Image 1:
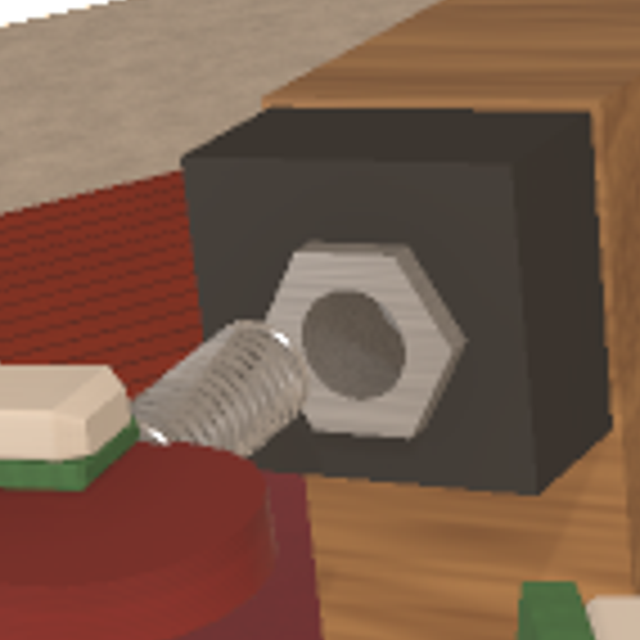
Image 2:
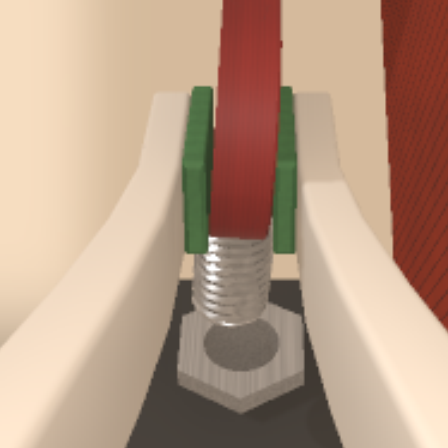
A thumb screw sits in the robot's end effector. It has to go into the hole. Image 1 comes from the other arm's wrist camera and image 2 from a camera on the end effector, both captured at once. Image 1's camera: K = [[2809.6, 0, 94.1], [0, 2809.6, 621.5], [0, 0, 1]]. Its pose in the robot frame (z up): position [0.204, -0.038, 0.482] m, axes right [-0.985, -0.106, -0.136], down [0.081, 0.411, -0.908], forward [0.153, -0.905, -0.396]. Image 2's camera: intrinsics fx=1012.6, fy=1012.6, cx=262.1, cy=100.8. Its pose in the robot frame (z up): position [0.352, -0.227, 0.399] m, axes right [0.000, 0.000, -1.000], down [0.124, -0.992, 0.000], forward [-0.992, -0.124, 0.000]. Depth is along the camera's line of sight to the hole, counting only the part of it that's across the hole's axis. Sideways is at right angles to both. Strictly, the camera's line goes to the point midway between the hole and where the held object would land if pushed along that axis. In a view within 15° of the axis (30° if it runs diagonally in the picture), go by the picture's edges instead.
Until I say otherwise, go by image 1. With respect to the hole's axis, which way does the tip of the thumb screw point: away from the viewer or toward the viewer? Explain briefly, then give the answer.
If it were straight, the thumb screw would be seen about 36° from end-on
It's seen about 40° from end-on
Its back end leans 40 - 36 = 4° away from the viewer, so its tip points toward the viewer
=> Toward

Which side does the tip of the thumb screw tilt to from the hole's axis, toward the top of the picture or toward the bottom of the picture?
Up

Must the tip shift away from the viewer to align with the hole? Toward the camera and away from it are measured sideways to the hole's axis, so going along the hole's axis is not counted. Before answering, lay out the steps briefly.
Image 1: tip at (262, 371), hole at (353, 345)
Image 2: tip at (230, 299), hole at (241, 342)
Let g be the gap along the axis, d the offset away from image 1's camera, and s the offset downward in image 1
s ≈ -2.7 mm
In image 1 it looks 7.6 mm out along the axis: 0.57 g + 0.82 d + 0.01 s = 7.6
In image 2 it looks 5.3 mm out along the axis: 0.68 g - 0.62 d + 0.38 s = 5.3
Solving: g = 10.9 mm, d = 1.7 mm
=> No

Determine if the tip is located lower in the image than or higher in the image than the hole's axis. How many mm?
Higher, 2.7 mm
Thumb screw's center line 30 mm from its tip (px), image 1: (72, 523)
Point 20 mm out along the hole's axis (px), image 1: (242, 424)
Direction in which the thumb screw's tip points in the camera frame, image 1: [0.54, -0.46, 0.70]
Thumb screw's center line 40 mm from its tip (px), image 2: (249, 34)
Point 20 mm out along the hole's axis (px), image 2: (239, 230)
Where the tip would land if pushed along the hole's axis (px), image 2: (231, 358)
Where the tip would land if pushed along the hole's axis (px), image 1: (322, 329)
